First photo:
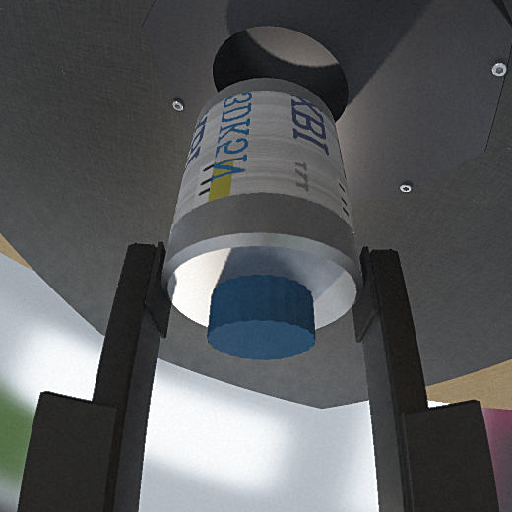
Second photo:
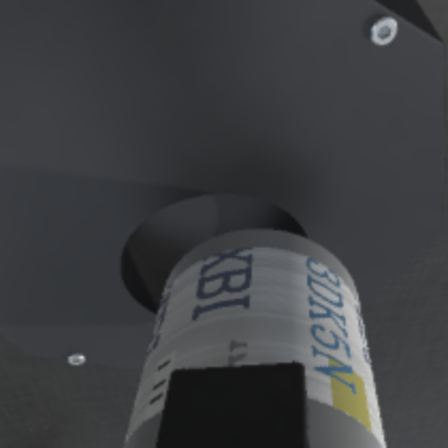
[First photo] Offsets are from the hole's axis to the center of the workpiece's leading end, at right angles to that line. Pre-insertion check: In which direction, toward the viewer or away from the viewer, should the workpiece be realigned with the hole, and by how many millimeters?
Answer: Toward the viewer, 10 mm
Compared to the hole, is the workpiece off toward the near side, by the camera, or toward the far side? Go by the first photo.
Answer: Toward the far side, 10 mm.
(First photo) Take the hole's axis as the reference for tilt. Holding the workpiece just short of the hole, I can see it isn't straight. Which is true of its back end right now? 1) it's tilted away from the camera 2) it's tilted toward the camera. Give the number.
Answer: 2
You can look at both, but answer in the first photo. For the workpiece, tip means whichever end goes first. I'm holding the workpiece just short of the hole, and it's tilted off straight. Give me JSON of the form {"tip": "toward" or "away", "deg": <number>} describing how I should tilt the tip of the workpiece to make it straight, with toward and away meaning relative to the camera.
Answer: {"tip": "toward", "deg": 12.7}
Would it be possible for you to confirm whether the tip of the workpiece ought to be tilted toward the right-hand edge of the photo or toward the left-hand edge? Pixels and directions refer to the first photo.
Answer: It ought to be tilted toward the right-hand edge.
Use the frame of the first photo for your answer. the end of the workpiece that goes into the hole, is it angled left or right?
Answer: left
